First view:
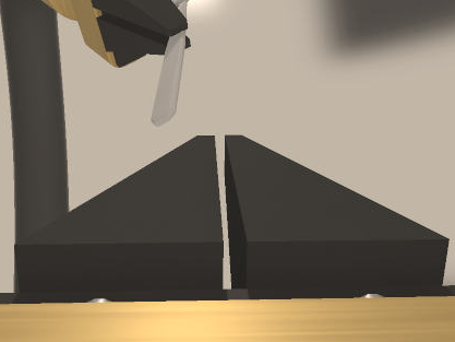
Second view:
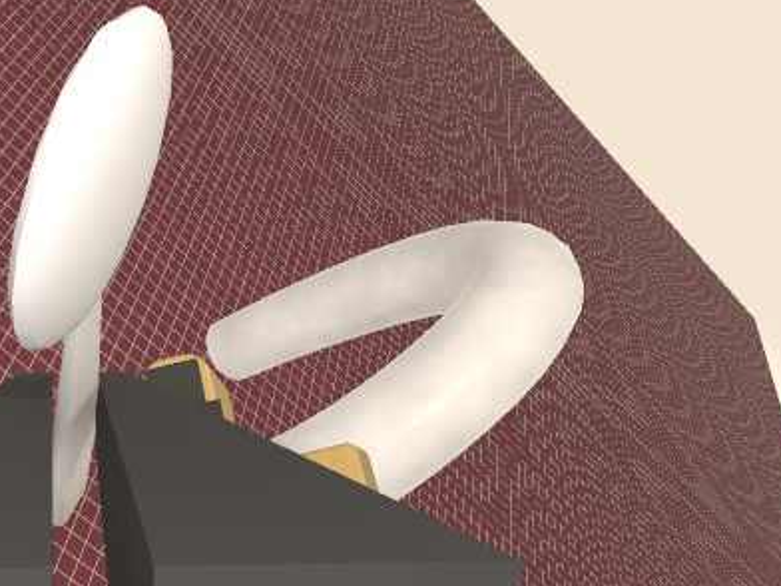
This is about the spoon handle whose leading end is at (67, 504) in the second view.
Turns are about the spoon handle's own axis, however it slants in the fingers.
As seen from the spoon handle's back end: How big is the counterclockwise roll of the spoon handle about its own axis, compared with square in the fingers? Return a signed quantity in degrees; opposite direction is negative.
-31.1
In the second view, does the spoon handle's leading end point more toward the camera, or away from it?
away
